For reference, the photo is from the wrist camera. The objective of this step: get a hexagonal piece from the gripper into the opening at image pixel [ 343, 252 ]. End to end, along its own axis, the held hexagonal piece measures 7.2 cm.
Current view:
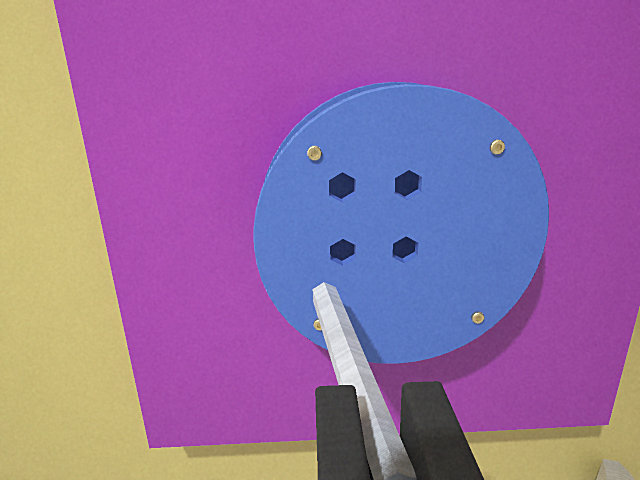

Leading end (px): (324, 294)
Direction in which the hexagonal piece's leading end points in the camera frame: [-0.16, -0.35, 0.92]
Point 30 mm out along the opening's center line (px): (352, 295)
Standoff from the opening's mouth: 11 mm
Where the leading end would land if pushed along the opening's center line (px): (322, 279)
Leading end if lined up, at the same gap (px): (346, 266)
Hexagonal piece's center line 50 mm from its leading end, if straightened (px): (335, 405)

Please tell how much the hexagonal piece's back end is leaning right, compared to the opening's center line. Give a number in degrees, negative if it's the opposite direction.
+7

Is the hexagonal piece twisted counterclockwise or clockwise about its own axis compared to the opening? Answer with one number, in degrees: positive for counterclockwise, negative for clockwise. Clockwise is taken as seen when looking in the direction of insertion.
0

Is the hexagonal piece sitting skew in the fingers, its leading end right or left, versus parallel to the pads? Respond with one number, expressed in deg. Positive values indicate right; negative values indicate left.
-7

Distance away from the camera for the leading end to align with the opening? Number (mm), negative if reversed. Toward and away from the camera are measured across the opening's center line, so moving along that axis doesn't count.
-9

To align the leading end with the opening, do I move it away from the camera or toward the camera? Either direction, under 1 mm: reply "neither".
Toward
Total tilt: 7°
